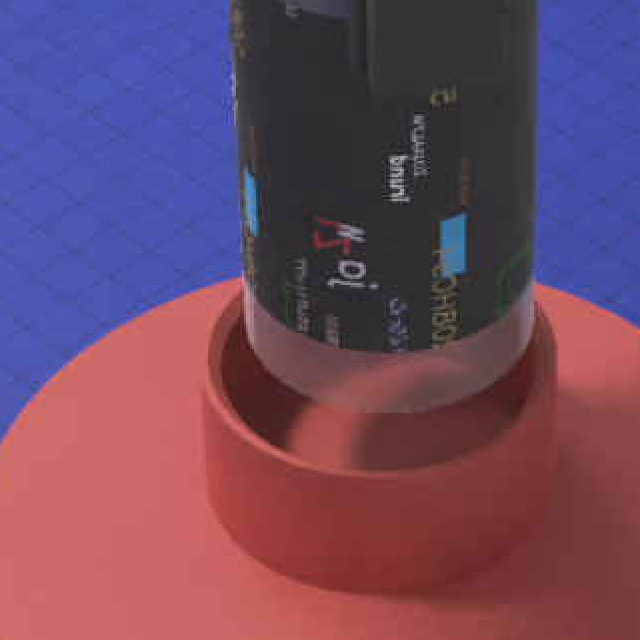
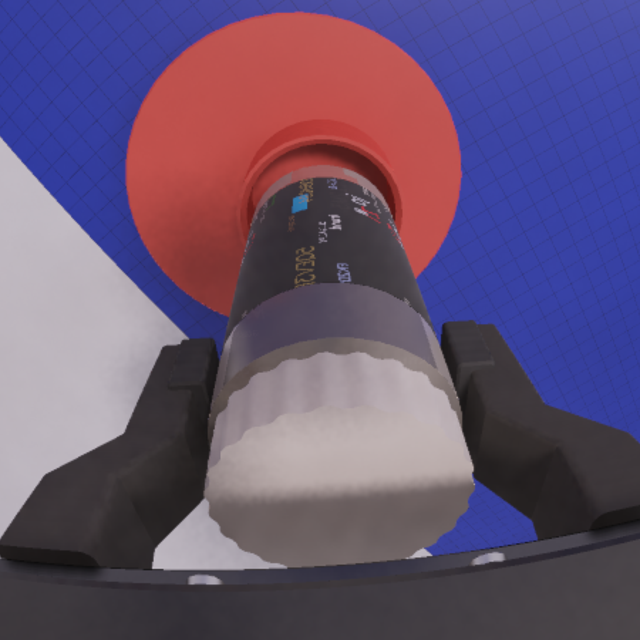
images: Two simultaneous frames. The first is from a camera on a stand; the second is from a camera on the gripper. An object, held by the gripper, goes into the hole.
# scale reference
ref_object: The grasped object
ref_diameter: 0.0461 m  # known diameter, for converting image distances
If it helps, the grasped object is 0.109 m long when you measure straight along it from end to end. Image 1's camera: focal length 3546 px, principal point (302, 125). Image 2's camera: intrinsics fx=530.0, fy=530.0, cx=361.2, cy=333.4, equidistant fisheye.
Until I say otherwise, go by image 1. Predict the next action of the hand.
Move the object 1.9 mm left. Then guide it straight in.
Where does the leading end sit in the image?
(389, 323)
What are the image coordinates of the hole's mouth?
(378, 352)
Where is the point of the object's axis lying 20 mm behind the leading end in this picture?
(387, 228)
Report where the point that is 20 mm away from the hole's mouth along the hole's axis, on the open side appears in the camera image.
(376, 258)
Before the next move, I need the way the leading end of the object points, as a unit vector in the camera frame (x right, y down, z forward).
[0.03, 0.78, 0.62]
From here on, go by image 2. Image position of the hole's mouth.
(321, 218)
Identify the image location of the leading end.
(322, 230)
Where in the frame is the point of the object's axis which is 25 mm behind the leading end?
(324, 264)
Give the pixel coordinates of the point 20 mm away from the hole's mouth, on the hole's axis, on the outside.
(323, 242)
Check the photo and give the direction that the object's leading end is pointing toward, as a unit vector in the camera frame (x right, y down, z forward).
[-0.09, -0.56, 0.82]
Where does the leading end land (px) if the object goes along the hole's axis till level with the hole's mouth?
(321, 223)
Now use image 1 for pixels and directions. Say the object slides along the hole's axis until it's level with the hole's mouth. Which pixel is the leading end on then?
(389, 351)
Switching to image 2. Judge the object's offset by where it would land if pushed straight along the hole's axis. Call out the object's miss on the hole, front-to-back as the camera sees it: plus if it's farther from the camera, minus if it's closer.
+1.9 mm
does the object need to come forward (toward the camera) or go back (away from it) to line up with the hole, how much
forward, 1.9 mm
